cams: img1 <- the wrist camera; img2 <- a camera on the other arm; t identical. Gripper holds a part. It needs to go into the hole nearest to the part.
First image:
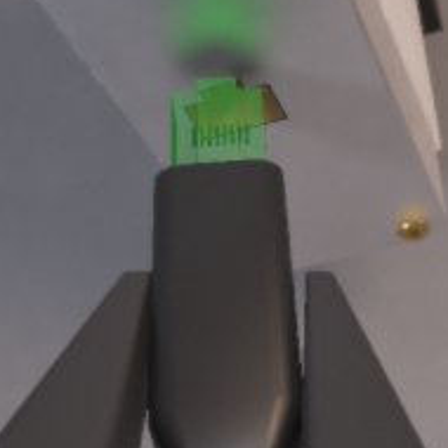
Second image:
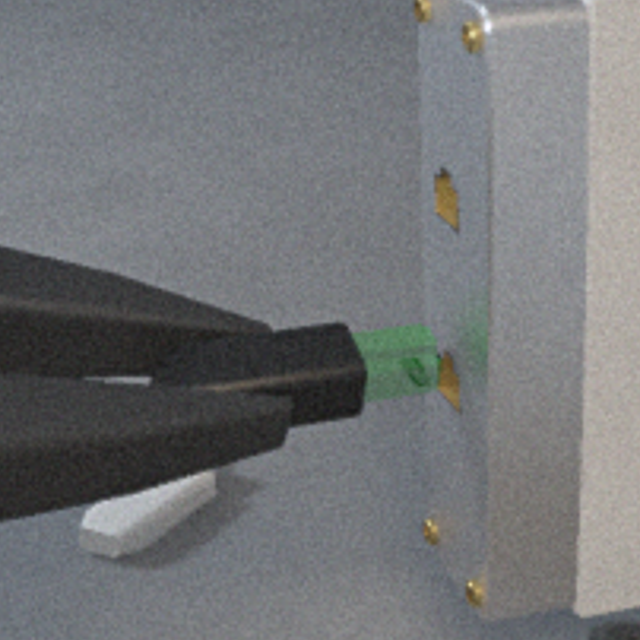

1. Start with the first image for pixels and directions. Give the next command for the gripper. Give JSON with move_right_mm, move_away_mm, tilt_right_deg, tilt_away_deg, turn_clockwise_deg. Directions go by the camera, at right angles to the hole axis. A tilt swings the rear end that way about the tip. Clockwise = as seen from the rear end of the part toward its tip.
{"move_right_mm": 2.4, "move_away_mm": 5.3, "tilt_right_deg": -2, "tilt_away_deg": 2, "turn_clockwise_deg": -19}
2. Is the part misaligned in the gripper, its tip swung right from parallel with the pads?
no
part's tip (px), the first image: x=218, y=106
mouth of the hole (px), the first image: x=236, y=112
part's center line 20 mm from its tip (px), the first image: x=222, y=227
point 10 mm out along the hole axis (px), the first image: x=235, y=169
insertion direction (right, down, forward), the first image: [-0.06, -0.75, 0.66]
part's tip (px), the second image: x=429, y=357
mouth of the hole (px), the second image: x=448, y=383
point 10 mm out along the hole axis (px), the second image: x=397, y=390
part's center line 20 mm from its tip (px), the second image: x=326, y=372
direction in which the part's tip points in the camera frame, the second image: [0.95, -0.14, 0.26]
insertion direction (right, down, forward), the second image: [0.97, -0.14, 0.21]
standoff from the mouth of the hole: 0.0036 m
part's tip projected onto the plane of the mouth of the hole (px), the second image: x=448, y=354
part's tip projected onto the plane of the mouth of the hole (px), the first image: x=219, y=86
